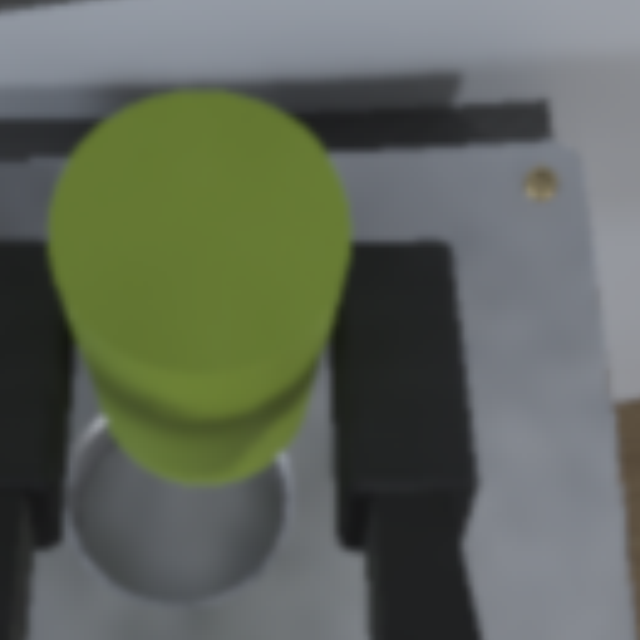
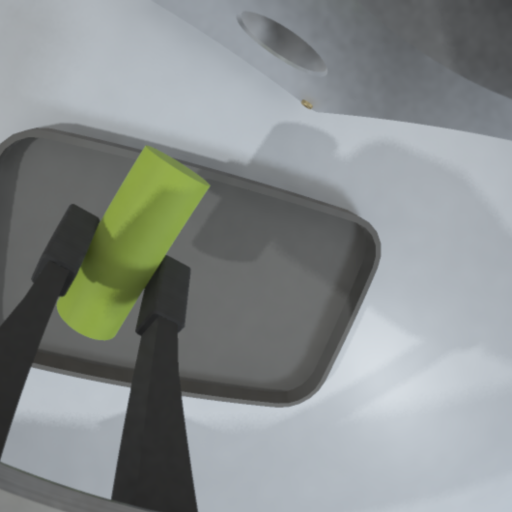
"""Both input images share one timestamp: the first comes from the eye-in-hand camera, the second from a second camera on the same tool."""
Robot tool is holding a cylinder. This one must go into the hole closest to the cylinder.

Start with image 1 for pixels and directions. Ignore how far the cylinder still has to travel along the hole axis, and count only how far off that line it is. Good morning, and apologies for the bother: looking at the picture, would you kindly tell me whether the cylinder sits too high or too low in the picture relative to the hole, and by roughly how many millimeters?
Too high, by 5.3 mm
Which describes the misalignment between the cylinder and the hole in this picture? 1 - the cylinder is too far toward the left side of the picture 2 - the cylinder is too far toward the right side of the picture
2
